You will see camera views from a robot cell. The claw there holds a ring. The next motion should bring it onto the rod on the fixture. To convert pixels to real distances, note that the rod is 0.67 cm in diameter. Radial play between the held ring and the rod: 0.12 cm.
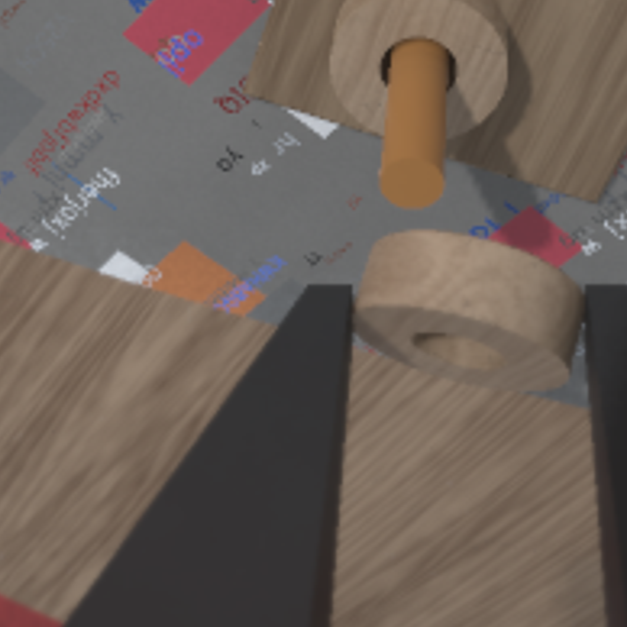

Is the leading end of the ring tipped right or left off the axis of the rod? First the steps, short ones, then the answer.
Leading end at [478, 278]
10 mm back along its center line: [451, 376]
If it were straight, that would be at [479, 353]
The difference has a component of 26.1 px left
At about 11.12 px/mm, that's 26.1 / 11.12 = 2.3 mm
Its tail end leans asin(2.3 / 10) = 13° that way, so its leading end points right
=> Right
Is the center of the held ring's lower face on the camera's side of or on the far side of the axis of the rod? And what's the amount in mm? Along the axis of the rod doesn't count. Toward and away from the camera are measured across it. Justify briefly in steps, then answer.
Leading end at [478, 278], rod at [411, 184]
Gap along the axis ≈ 13.9 mm
Pushed straight on, it lands at [477, 188]
Its miss has a component of 2.4 px away from the camera
Scale that way ≈ 7.62 px/mm
Offset = 2.4 / 7.62 = 0.3 mm
=> Far side, 0.3 mm
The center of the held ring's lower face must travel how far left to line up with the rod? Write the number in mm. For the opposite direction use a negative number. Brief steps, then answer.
Leading end at [478, 278], rod at [411, 184]
Gap along the axis ≈ 13.9 mm
Pushed straight on, it lands at [477, 188]
Its miss has a component of 66.2 px right
Scale that way ≈ 9.7 px/mm
Offset = 66.2 / 9.7 = 6.8 mm
=> 6.8
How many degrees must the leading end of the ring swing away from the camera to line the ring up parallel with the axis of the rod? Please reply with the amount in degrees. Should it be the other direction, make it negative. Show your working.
If it were straight, the ring would be seen about 42° from end-on
It's seen about 70° from end-on
Its tail end leans 70 - 42 = 28° away from the camera, so its leading end points towards the camera
=> 28
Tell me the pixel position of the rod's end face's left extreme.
[379, 183]
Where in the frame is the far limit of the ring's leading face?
[487, 316]
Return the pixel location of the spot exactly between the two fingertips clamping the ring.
[468, 300]
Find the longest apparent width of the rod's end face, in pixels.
65 px
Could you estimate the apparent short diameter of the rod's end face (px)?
51 px
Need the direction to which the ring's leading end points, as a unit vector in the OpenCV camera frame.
[0.25, -0.82, 0.51]
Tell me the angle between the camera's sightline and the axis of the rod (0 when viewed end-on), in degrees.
38 deg
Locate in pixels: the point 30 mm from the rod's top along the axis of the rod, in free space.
[399, 400]
